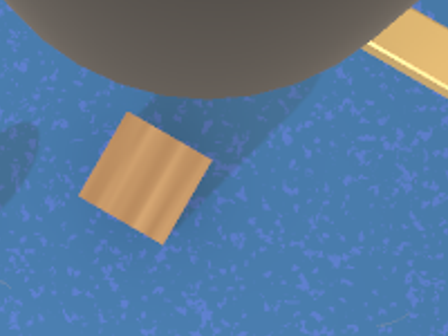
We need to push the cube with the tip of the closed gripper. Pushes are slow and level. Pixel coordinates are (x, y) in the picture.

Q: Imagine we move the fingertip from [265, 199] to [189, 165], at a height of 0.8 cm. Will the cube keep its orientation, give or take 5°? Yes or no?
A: No
